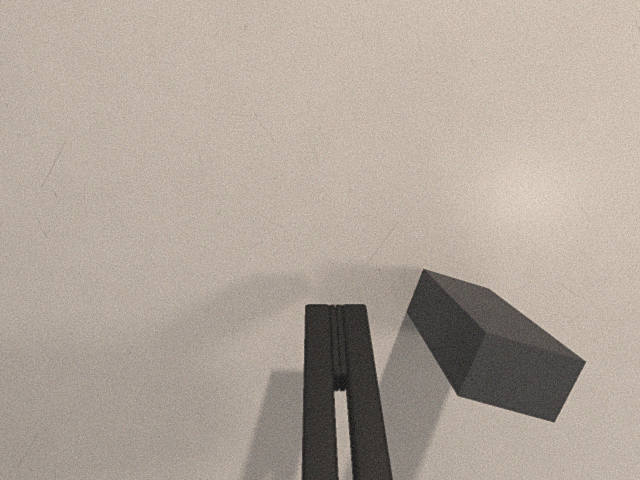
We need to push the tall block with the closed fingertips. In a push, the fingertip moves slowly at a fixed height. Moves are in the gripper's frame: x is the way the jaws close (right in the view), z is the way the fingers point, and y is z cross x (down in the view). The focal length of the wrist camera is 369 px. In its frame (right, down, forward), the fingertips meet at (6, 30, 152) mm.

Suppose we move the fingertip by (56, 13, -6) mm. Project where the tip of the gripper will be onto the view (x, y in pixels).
(467, 343)

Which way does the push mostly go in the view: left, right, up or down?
right

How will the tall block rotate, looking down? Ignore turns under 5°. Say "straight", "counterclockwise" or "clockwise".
counterclockwise
